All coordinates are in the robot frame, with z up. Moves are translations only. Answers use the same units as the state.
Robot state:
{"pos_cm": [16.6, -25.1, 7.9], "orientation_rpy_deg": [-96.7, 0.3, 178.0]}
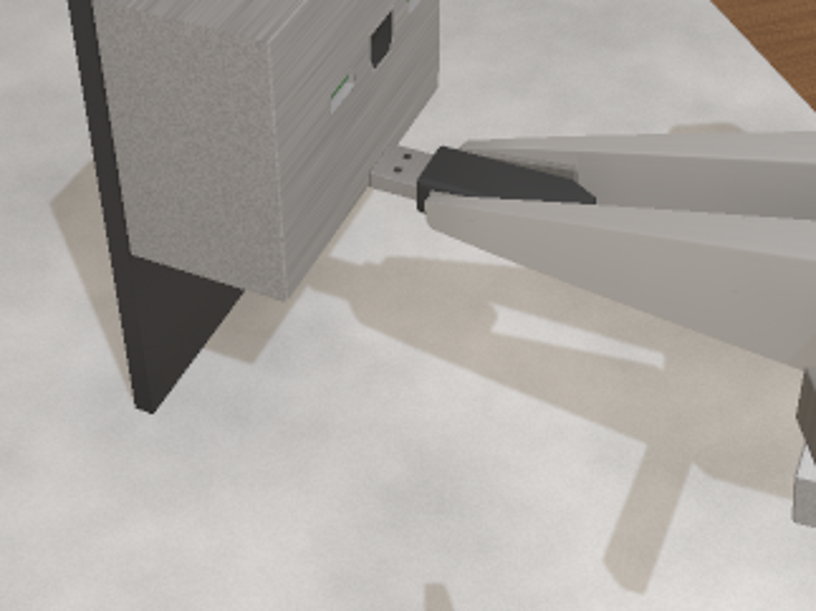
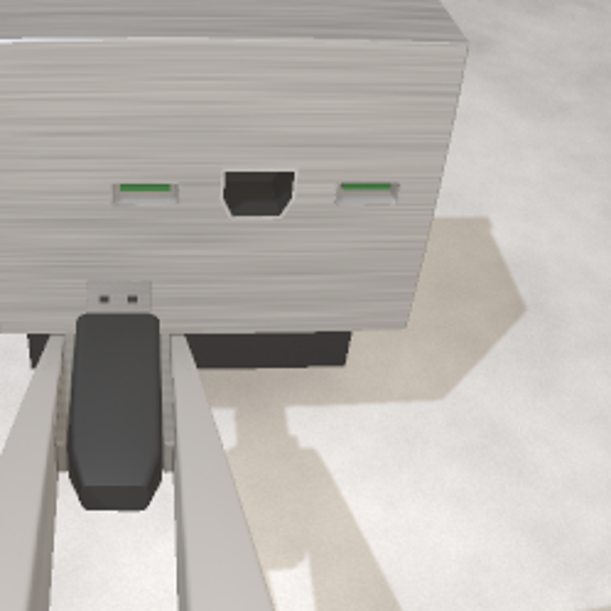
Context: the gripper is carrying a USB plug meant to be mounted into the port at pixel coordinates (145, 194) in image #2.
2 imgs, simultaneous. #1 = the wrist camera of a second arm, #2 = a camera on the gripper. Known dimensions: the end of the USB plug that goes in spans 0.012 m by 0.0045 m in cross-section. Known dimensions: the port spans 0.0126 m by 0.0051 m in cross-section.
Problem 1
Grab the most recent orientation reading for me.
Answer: [-96.7, 0.3, 178.0]
